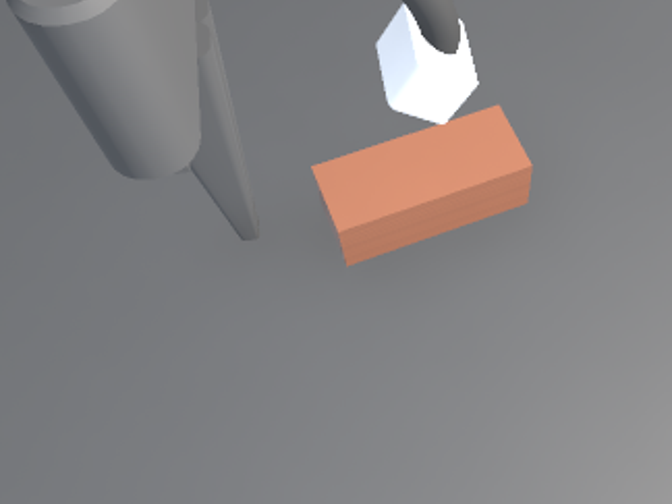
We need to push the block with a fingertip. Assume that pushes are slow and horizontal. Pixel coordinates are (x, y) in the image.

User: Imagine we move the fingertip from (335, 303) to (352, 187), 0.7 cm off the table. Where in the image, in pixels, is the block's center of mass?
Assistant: (422, 185)

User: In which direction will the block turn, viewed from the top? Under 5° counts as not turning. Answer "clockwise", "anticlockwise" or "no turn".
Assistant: clockwise
